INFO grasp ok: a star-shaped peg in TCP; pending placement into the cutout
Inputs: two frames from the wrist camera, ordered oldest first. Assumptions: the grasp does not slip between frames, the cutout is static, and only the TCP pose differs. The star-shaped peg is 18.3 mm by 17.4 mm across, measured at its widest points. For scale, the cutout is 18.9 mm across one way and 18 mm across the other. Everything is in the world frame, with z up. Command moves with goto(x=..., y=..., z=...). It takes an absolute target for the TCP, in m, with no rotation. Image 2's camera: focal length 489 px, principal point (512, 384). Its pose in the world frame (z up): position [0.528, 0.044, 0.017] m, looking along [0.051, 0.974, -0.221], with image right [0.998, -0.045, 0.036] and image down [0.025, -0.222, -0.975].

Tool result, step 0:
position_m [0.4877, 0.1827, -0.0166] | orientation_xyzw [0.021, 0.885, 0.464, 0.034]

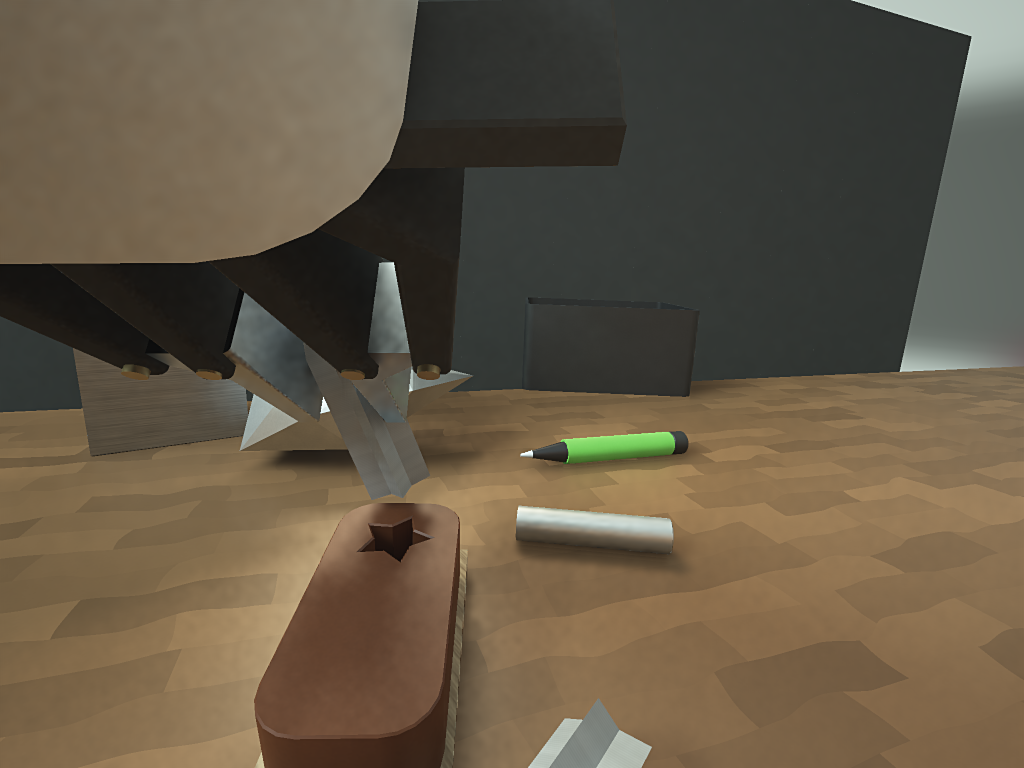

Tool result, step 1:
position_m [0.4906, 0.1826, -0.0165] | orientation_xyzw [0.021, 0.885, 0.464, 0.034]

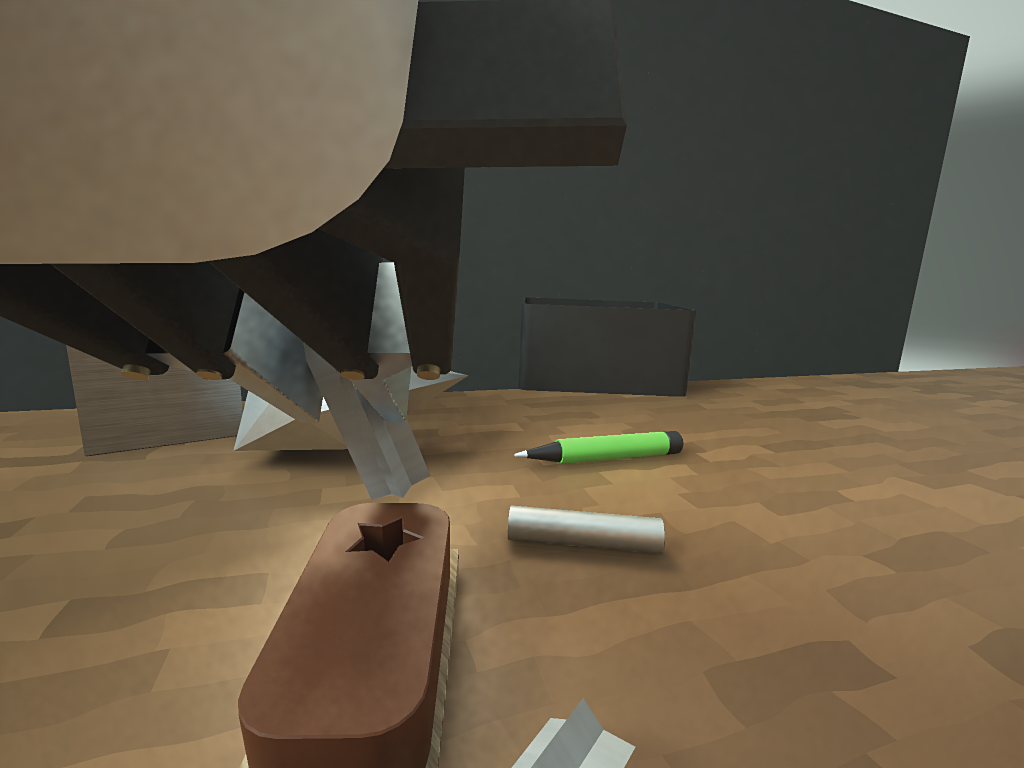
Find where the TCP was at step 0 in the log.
[0.4877, 0.1827, -0.0166]

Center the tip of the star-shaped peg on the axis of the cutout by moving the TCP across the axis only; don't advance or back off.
goto(x=0.4891, y=0.1644, z=-0.0185)

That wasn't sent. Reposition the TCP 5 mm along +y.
goto(x=0.4906, y=0.1876, z=-0.0165)
